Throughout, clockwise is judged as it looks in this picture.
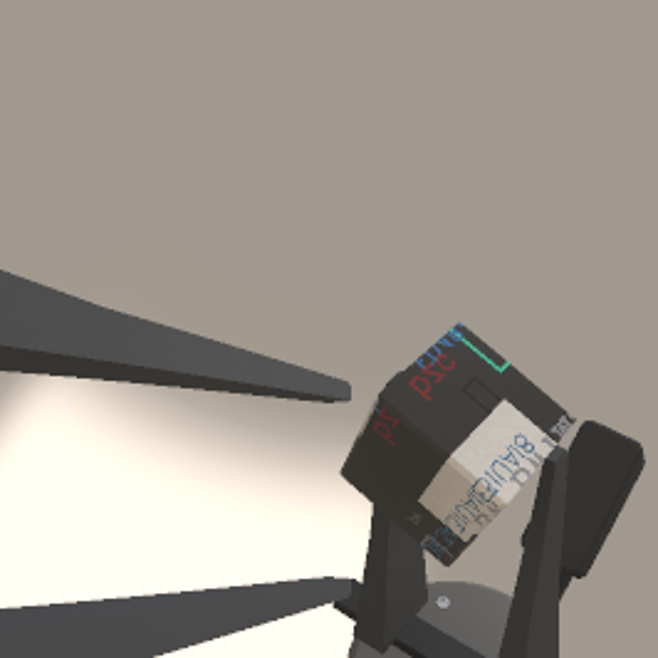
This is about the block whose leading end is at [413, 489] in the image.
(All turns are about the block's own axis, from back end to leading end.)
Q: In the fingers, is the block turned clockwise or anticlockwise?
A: clockwise

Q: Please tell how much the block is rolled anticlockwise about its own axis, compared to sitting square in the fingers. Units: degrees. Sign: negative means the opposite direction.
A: -22
